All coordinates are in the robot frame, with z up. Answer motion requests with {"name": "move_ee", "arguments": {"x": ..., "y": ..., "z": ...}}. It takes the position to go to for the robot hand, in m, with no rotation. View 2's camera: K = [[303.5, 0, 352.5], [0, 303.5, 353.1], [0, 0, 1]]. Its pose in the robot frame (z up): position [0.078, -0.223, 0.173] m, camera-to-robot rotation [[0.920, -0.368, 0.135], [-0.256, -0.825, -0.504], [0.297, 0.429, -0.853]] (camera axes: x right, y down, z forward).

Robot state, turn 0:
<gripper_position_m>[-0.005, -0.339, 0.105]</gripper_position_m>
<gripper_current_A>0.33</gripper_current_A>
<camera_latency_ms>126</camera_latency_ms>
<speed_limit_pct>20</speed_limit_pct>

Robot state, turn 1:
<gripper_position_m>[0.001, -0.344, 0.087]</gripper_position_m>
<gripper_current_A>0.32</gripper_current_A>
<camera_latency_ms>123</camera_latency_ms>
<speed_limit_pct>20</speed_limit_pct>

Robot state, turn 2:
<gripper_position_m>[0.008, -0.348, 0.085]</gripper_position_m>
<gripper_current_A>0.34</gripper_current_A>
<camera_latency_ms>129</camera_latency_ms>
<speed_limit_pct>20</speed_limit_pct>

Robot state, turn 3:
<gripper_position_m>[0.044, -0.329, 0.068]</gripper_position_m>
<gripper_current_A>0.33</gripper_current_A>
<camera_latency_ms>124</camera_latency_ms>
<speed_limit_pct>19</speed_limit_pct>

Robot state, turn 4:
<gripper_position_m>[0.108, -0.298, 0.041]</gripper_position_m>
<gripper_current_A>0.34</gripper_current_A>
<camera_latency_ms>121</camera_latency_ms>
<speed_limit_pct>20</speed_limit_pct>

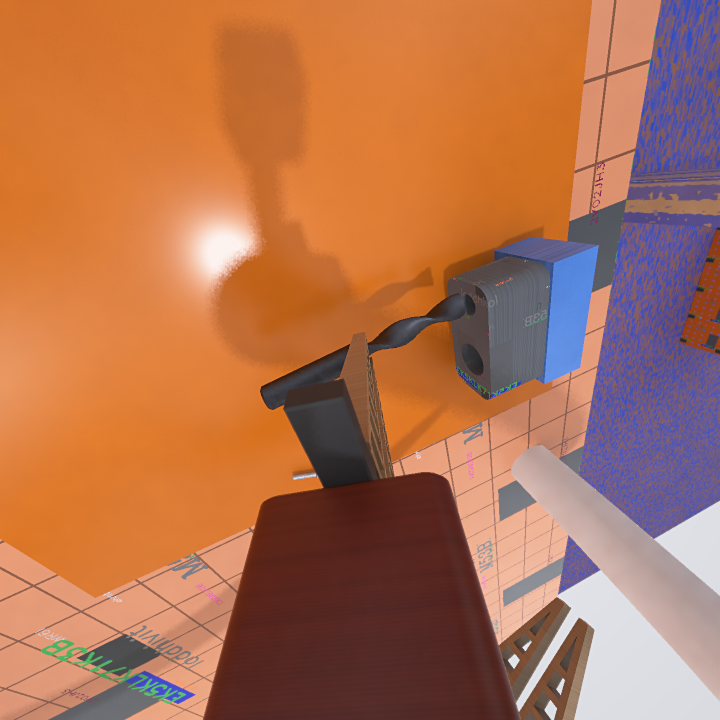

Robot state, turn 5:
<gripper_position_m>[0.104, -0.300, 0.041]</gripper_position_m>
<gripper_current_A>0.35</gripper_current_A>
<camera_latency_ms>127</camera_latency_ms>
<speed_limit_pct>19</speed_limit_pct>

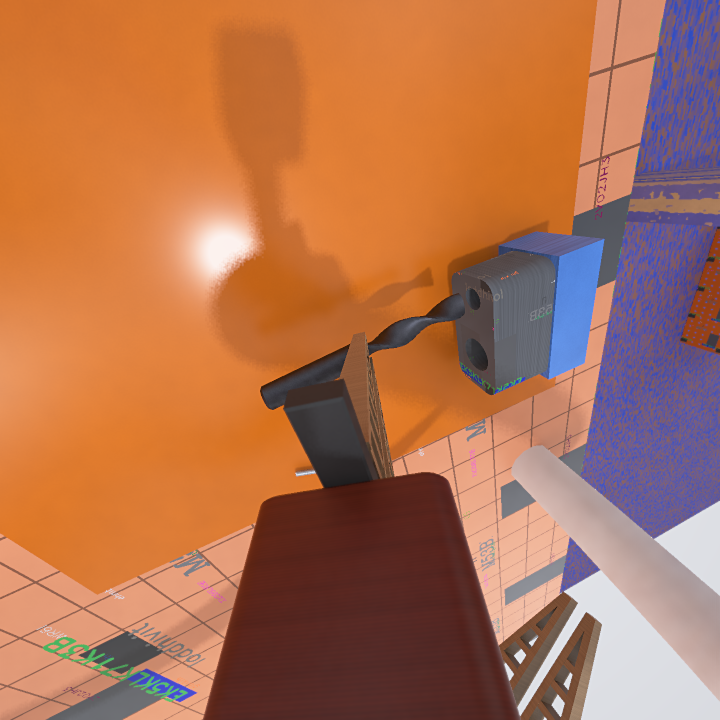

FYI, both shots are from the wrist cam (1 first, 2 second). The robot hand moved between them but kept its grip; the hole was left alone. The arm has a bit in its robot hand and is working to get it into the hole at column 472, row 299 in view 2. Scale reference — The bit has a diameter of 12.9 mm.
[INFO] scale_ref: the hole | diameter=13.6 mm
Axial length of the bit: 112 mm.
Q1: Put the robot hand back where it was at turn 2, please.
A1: {"name": "move_ee", "arguments": {"x": 0.008, "y": -0.348, "z": 0.085}}
